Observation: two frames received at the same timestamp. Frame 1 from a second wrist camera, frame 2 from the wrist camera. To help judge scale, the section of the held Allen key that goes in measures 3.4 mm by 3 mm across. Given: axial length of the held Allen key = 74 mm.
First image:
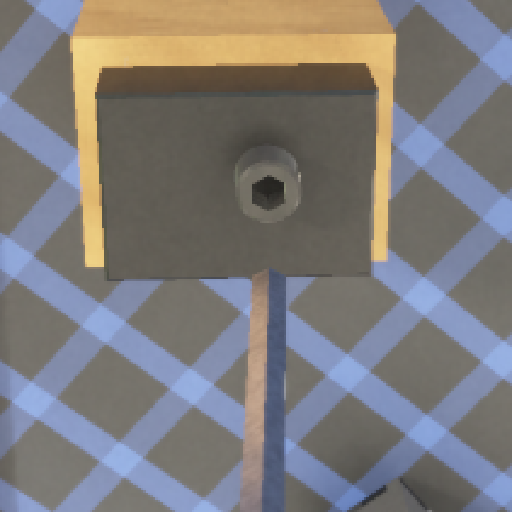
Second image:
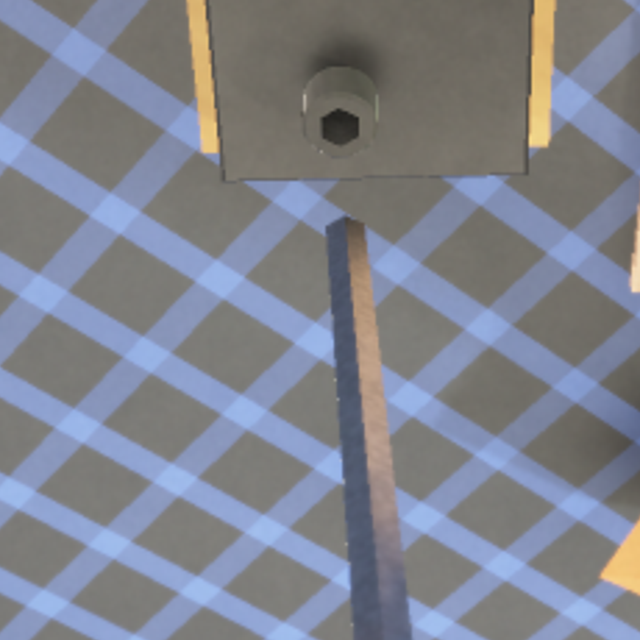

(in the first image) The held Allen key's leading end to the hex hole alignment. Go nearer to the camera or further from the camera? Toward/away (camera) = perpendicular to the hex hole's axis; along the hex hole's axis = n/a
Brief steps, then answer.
The first image: leading end at (269, 283), hex hole at (269, 193)
The second image: leading end at (345, 233), hex hole at (339, 127)
Let g be the gap along the axis, d the offset away from the first image's camera, and s the offset to the right in the first image
s ≈ -1.0 mm
In the first image it looks 7.8 mm out along the axis: 0.38 g + 0.93 d + 0.01 s = 7.8
In the second image it looks 8.0 mm out along the axis: 0.51 g - 0.84 d + 0.16 s = 8.0
Solving: g = 17.8 mm, d = 1.1 mm
Answer: nearer
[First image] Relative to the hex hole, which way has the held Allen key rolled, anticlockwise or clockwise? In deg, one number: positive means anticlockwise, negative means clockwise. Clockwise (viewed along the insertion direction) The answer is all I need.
1
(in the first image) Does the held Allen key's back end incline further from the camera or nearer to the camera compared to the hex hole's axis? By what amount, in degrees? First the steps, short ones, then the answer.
Leading end at (269, 283)
20 mm back along its center line: (265, 421)
If it were straight, that would be at (283, 404)
The difference has a component of 15.6 px further from the camera
At about 11.72 px/mm, that's 15.6 / 11.72 = 1.3 mm
Its back end leans asin(1.3 / 20) = 4° that way, so its leading end points nearer to the camera
Answer: further, 4 degrees
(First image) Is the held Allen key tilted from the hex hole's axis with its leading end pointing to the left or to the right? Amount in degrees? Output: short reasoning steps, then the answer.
Leading end at (269, 283)
20 mm back along its center line: (265, 421)
If it were straight, that would be at (283, 404)
The difference has a component of 20.6 px to the left
At about 13.66 px/mm, that's 20.6 / 13.66 = 1.5 mm
Its back end leans asin(1.5 / 20) = 4° that way, so its leading end points to the right
Answer: right, 4 degrees
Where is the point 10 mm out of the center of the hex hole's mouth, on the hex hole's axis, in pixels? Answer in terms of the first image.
(274, 233)
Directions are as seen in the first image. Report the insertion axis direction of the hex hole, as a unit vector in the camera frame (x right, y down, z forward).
[-0.05, -0.39, 0.92]
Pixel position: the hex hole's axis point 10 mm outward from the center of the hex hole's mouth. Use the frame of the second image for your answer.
(337, 190)
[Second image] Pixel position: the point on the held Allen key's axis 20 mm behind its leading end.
(360, 391)
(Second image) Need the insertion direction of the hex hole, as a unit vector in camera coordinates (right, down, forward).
[-0.05, -0.52, 0.85]
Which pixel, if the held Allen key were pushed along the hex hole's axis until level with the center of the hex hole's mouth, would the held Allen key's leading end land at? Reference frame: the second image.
(349, 115)
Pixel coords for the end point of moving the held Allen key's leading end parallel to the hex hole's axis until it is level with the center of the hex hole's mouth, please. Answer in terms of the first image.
(260, 205)
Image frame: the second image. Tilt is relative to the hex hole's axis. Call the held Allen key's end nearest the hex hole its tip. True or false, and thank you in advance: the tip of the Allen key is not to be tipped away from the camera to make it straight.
True
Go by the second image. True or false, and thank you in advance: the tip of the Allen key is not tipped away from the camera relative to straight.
False
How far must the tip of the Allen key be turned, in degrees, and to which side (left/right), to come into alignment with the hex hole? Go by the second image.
4 degrees, right
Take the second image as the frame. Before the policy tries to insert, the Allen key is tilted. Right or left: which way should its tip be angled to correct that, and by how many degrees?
Right, 4 degrees
